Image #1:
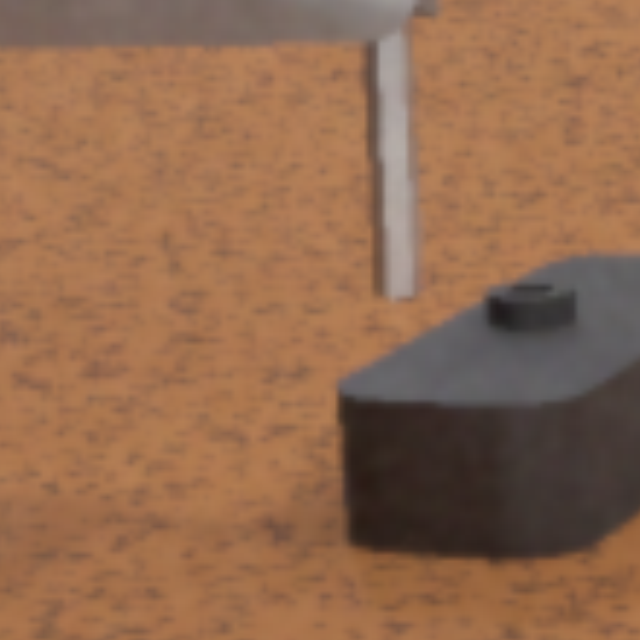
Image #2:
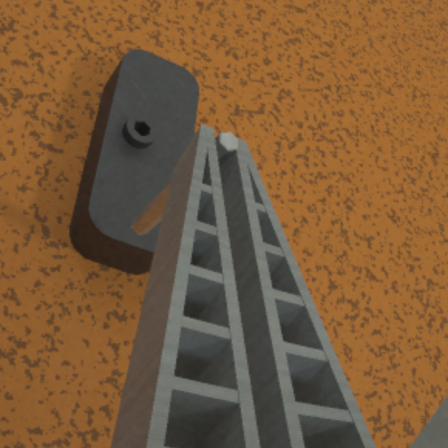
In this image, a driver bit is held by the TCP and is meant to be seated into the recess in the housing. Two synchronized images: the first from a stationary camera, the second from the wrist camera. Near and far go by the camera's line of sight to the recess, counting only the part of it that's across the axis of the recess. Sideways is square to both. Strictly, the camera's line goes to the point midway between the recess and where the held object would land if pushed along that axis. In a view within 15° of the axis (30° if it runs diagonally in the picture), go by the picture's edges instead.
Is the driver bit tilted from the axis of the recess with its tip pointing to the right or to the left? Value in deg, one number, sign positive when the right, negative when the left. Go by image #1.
-1
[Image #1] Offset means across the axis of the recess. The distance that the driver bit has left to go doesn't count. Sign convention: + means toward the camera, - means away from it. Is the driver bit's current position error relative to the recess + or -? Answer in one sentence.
The error is +.
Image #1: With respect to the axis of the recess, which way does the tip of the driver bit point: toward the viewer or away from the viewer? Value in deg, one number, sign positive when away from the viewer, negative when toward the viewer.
1
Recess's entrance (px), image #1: (530, 289)
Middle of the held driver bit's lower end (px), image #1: (398, 296)
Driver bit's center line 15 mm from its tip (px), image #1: (393, 169)
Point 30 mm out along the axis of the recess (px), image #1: (517, 52)
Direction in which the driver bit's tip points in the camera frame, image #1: [0.03, 0.95, 0.31]
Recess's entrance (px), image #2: (142, 128)
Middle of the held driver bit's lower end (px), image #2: (139, 226)
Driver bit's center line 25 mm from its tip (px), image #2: (179, 188)
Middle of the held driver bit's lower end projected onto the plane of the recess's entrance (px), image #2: (127, 238)
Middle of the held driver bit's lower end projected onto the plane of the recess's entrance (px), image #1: (403, 370)
